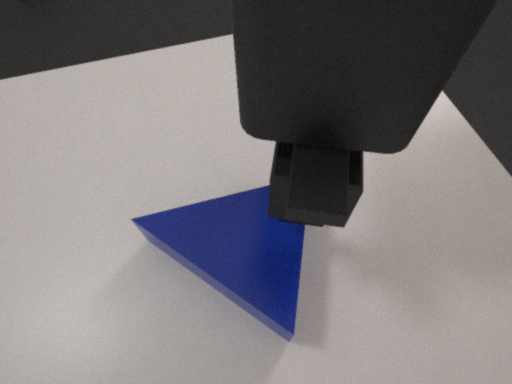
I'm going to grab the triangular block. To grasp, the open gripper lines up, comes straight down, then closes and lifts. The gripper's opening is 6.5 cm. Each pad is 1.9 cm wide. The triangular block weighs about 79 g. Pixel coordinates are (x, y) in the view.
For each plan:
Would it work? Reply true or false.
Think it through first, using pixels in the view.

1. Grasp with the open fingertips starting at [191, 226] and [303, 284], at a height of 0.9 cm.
Way in: a finger hits the triangular block at [186, 205].
Answer: false
